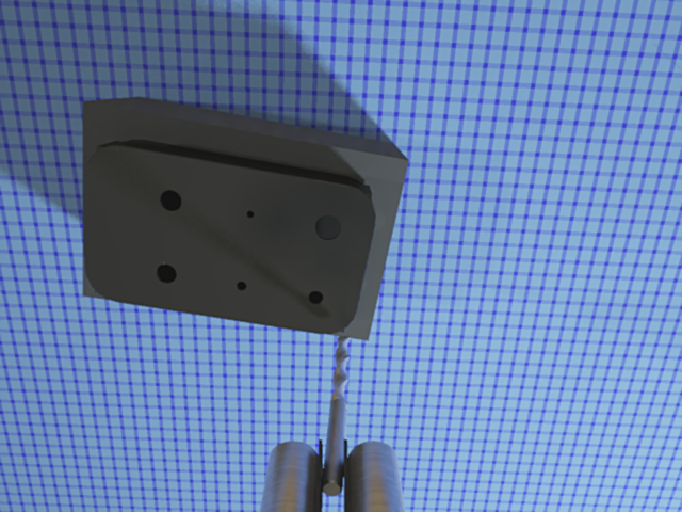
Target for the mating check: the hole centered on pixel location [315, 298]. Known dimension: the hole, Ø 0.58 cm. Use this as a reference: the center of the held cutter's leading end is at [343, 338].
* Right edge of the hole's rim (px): [322, 298]
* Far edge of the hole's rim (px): [315, 304]
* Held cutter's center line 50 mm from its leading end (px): [337, 423]
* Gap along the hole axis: 7 mm
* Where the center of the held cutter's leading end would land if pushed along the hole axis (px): [343, 329]
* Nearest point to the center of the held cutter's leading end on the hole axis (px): [314, 305]
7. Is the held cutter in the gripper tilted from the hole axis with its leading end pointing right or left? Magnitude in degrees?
Right, 3°
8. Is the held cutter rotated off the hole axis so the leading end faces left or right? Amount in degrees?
Right, 3°
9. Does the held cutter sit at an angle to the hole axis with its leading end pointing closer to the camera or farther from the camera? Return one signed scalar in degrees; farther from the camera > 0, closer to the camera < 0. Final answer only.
-1
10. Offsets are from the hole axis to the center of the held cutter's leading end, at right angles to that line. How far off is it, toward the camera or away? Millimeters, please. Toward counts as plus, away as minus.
-14 mm
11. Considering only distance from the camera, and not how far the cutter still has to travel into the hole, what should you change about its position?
Move it closer to the camera
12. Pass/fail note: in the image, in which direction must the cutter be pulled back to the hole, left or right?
Left
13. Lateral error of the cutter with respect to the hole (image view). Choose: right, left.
Right
